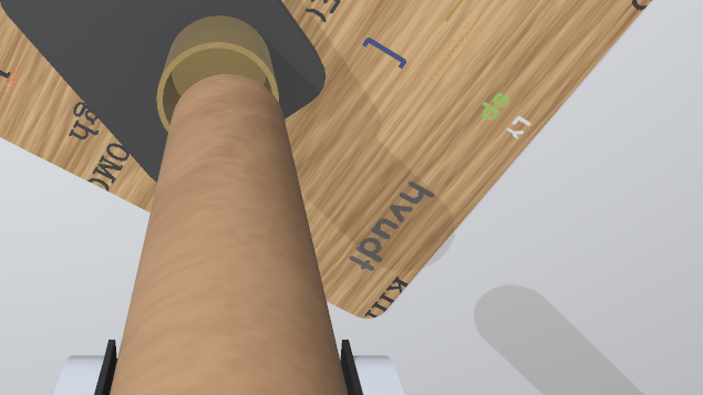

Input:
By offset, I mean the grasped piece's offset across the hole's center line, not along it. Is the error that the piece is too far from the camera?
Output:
No
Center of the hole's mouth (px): [217, 101]
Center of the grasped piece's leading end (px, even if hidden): [227, 125]
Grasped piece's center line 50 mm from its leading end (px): [228, 234]
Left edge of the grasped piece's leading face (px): [180, 124]
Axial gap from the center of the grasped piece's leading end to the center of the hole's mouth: 25.3 mm
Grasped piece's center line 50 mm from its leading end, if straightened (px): [228, 234]
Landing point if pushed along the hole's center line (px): [227, 91]
